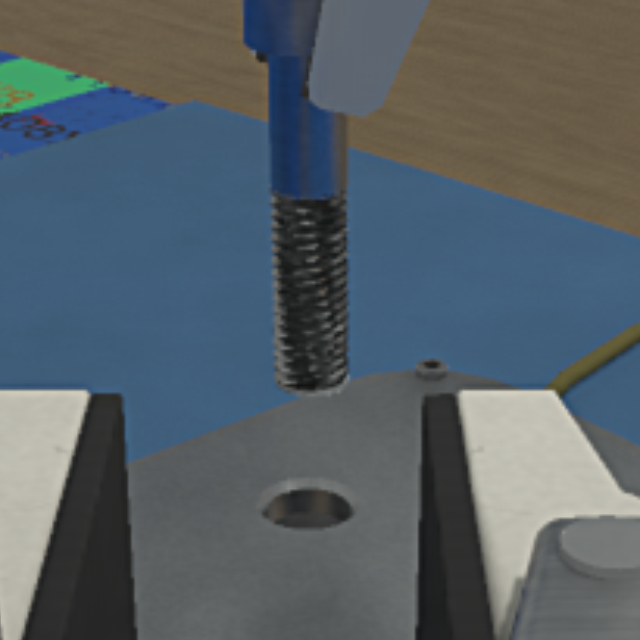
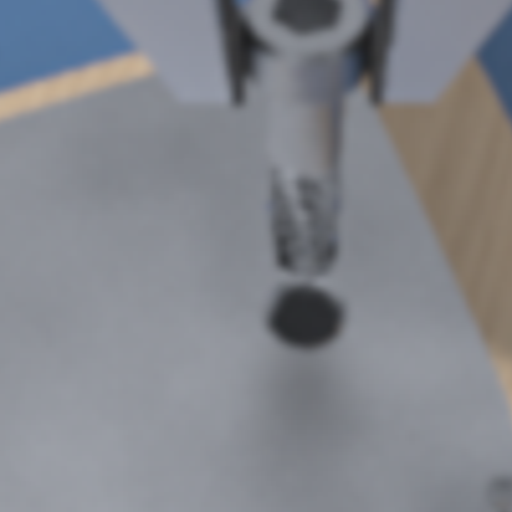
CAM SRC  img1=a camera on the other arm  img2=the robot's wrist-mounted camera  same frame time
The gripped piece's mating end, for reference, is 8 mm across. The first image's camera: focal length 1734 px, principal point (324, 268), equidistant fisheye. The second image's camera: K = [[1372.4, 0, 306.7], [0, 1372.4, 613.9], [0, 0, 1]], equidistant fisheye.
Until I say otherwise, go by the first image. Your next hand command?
It's lined up and straight, so push it straight in.

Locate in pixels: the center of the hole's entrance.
(308, 502)

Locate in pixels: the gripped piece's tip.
(311, 381)

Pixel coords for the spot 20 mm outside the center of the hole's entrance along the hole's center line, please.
(306, 336)

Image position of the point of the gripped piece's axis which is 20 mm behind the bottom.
(309, 202)

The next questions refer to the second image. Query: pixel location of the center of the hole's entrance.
(306, 311)

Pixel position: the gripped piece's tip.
(304, 254)

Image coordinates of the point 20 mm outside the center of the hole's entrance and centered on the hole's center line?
(306, 228)

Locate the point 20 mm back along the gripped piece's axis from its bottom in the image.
(305, 156)

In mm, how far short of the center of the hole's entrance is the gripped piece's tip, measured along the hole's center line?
15 mm

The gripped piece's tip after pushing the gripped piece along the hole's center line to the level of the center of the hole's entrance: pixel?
(304, 314)

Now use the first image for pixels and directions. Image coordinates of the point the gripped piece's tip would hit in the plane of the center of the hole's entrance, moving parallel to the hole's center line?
(312, 503)
